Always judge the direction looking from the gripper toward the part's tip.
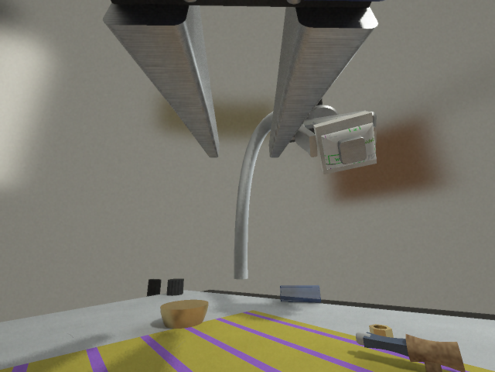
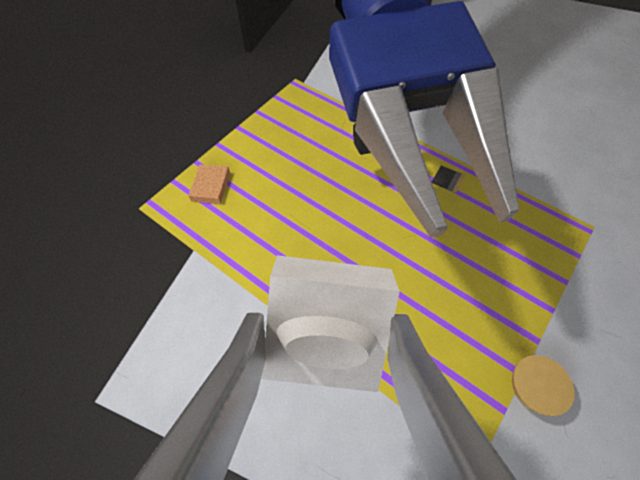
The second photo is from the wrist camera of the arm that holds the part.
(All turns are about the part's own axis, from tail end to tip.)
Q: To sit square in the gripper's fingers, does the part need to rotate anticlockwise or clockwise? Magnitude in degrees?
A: 7 deg anticlockwise
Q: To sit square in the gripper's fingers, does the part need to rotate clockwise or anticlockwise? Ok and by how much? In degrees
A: 7 deg anticlockwise
